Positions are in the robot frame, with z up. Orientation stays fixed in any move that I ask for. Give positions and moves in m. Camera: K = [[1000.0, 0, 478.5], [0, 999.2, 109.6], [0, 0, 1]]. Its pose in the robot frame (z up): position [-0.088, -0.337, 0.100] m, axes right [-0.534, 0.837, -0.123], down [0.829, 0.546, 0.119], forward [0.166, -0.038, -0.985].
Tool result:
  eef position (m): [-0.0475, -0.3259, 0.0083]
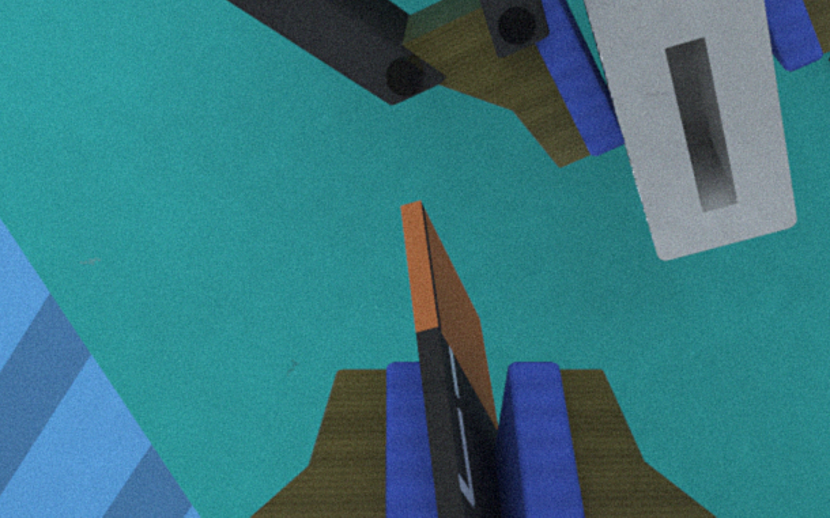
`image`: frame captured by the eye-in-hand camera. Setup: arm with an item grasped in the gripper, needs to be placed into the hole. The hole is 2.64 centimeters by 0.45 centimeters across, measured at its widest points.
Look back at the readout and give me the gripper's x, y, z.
[-0.0475, -0.3259, 0.0083]
